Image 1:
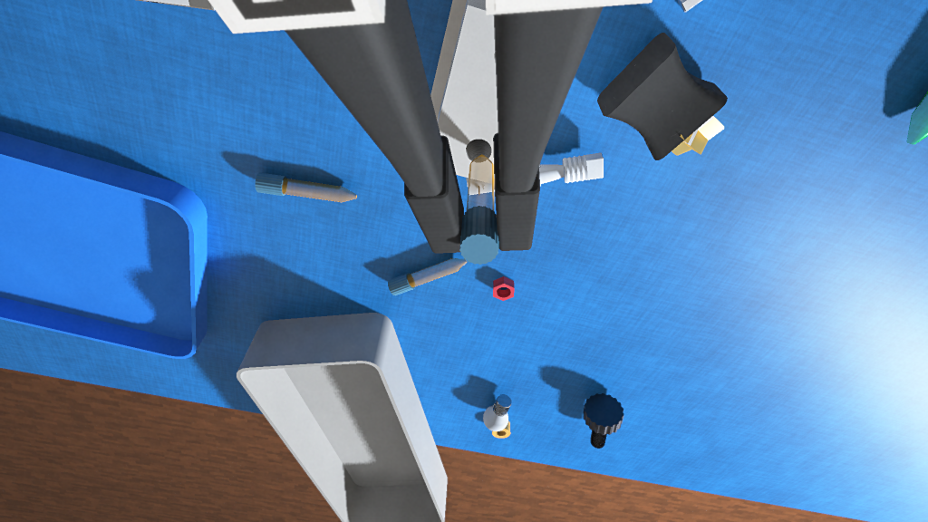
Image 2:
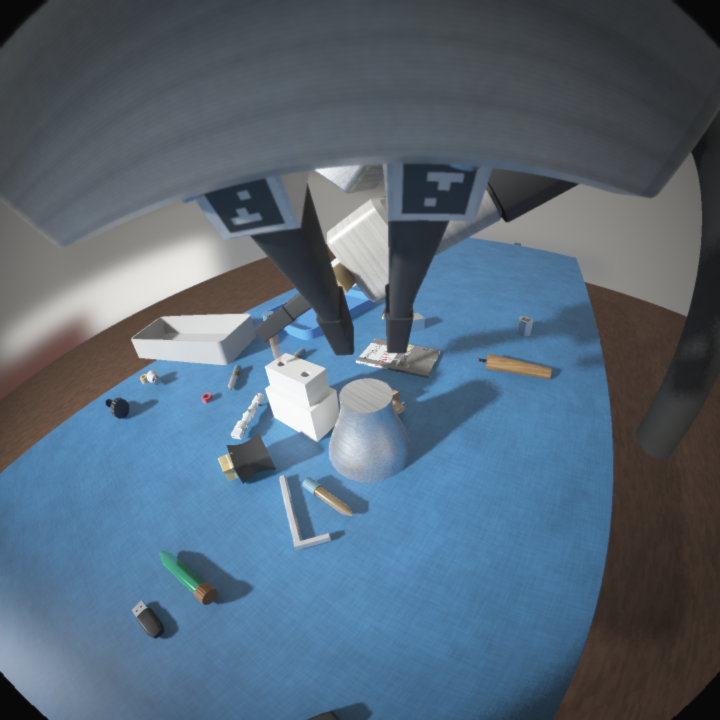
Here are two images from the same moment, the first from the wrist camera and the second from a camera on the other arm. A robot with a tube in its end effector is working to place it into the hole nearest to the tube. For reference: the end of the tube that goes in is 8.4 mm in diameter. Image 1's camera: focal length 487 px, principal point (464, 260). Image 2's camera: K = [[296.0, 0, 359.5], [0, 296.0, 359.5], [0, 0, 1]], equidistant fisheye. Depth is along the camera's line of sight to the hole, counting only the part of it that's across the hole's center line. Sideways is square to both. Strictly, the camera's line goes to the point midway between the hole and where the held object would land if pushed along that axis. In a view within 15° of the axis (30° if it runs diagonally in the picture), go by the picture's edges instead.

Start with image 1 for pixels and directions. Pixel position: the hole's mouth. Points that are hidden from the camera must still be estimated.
(478, 150)

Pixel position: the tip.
(481, 157)

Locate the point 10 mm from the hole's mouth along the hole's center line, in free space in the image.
(478, 165)

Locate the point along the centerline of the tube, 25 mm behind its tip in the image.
(480, 196)

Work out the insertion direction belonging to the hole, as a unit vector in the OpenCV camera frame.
[0.04, -0.65, 0.76]

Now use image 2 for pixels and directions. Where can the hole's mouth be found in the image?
(281, 363)

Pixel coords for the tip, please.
(279, 361)

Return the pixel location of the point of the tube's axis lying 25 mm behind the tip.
(273, 339)

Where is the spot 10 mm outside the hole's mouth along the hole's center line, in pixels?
(279, 355)

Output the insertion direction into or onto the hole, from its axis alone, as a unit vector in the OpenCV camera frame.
[0.07, 0.84, 0.54]

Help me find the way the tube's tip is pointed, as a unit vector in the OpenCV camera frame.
[0.07, 0.84, 0.54]

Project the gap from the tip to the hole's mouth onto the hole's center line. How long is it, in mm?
2.8 mm

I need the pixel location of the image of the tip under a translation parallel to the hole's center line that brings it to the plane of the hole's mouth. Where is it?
(280, 364)

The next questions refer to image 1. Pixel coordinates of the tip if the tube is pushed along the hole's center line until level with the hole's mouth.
(481, 153)

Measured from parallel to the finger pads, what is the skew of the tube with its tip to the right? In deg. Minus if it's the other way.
0

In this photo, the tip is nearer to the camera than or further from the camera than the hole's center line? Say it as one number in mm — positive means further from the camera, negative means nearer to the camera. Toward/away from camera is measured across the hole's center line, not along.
0.9

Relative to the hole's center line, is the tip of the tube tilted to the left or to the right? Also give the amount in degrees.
0 deg

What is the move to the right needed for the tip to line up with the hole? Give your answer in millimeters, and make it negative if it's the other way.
-1.2

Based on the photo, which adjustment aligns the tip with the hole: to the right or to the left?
left

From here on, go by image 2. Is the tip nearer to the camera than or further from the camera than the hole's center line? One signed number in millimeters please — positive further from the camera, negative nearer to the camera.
-0.3

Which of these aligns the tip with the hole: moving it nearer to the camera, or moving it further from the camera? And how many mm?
0.3 mm further
